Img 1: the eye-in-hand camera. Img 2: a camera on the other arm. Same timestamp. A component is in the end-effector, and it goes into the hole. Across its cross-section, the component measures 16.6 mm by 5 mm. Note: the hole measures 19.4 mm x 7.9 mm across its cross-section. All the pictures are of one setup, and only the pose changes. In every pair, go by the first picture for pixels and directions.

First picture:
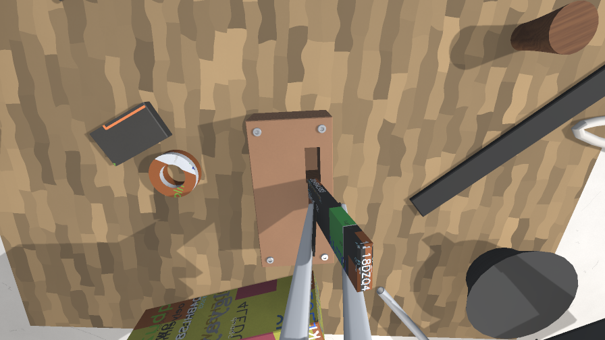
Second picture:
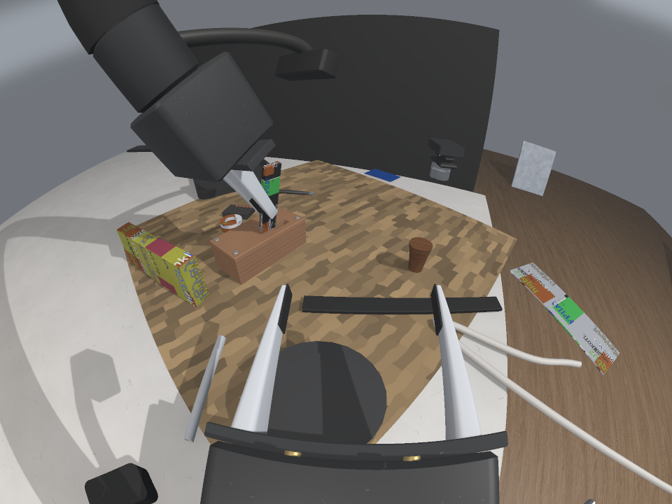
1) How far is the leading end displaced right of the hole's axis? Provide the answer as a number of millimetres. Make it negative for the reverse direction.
-2.8
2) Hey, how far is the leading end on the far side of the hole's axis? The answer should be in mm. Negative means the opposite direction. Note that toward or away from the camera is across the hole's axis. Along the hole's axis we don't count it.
15.0
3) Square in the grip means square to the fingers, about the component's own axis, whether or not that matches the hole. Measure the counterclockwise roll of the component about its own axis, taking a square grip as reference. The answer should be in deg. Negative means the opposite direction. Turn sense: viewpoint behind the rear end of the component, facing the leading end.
1
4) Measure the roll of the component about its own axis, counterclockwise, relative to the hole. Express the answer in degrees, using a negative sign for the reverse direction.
0
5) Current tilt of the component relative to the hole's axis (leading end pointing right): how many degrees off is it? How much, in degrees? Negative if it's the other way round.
-11
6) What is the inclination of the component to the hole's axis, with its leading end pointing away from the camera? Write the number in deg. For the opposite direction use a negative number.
2

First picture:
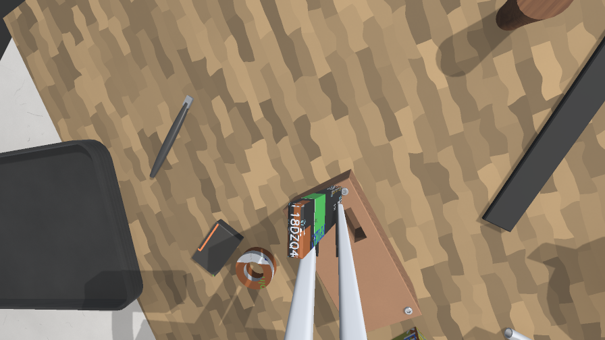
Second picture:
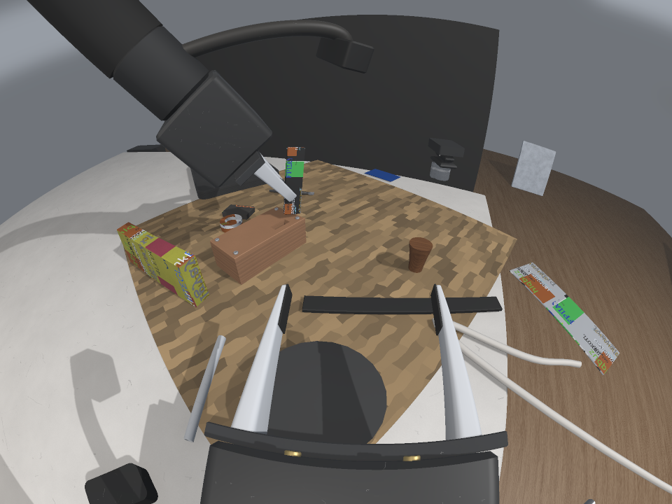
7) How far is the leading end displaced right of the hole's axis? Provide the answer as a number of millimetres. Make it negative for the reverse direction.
-10.6
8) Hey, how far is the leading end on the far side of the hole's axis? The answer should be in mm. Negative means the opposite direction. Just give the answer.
-13.2
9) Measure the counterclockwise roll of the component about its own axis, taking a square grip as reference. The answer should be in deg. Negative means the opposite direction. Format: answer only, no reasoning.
-2
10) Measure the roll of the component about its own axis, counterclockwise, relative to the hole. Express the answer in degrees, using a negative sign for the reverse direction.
-28
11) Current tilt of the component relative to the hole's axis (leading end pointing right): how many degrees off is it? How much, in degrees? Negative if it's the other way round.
7
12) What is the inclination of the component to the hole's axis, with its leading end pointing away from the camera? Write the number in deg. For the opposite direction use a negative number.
7

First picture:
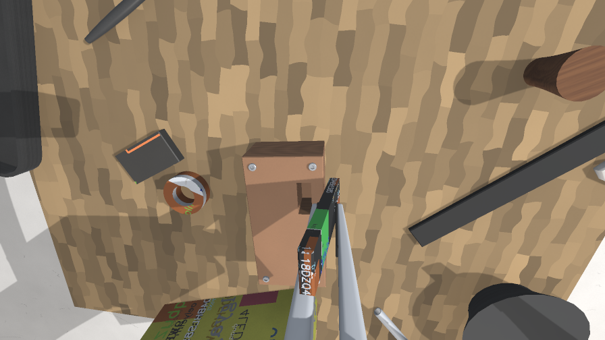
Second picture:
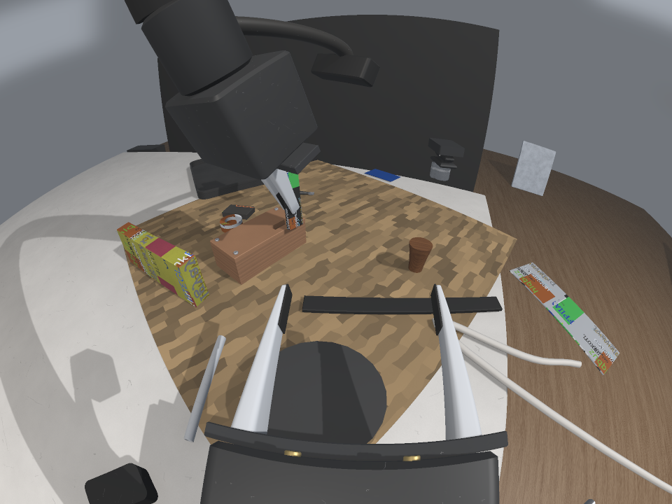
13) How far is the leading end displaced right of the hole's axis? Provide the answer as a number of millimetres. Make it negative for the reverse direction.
16.1
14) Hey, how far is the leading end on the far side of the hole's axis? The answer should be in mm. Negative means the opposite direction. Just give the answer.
-6.6
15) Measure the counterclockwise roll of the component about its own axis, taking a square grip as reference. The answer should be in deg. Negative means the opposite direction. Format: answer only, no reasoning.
0
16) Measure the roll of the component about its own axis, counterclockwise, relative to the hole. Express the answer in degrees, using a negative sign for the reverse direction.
0
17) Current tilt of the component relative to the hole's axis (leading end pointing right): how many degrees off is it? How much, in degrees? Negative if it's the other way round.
8
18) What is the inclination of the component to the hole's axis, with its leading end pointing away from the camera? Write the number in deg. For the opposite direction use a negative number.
3

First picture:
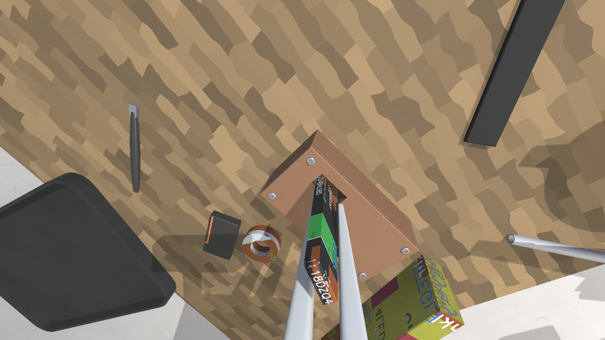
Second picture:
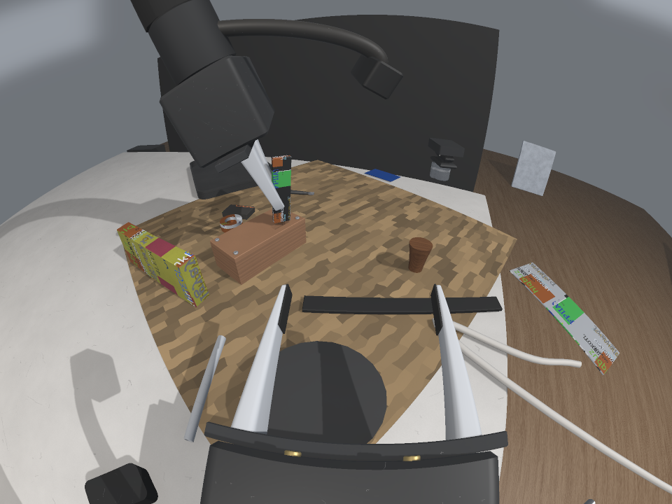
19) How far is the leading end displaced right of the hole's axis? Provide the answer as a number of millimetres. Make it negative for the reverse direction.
-1.9
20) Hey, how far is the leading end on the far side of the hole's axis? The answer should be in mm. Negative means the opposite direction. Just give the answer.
-1.4
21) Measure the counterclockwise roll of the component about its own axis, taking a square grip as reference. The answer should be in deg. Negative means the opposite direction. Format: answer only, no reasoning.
19
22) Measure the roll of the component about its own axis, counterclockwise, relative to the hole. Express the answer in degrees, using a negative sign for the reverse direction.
-24
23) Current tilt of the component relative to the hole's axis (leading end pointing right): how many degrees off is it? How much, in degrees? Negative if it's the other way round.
-3
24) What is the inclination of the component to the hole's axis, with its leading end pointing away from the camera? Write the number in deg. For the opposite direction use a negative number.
5

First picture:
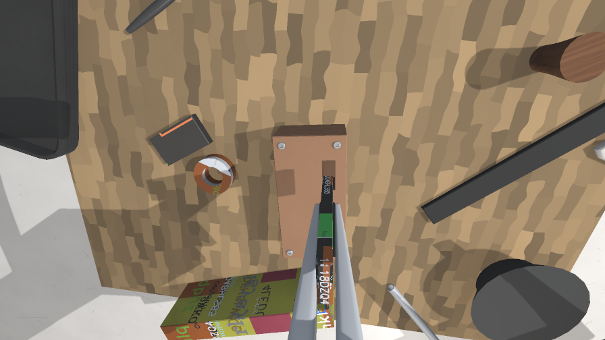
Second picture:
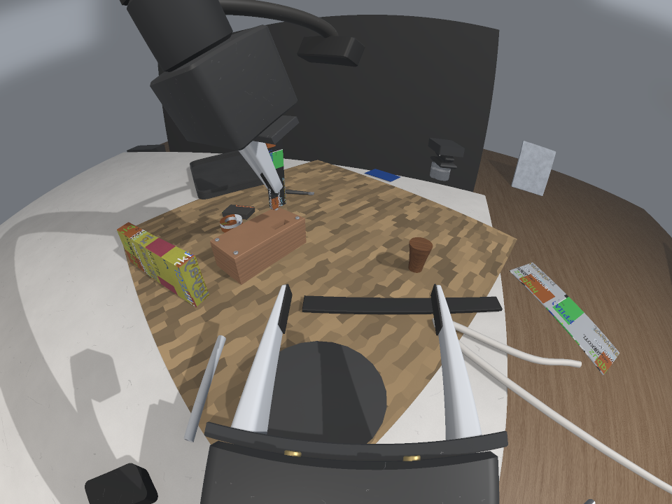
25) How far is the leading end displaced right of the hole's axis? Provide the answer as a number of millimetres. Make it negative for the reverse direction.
0.0
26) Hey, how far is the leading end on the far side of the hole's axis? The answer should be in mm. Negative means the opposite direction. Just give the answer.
0.0
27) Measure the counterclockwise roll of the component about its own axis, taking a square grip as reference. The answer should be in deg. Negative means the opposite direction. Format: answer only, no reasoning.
0
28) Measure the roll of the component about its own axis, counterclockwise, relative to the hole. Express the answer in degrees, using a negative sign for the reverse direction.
0
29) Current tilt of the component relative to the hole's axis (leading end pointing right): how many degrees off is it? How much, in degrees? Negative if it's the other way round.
0
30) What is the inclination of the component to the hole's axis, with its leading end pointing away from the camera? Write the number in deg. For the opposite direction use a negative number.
0
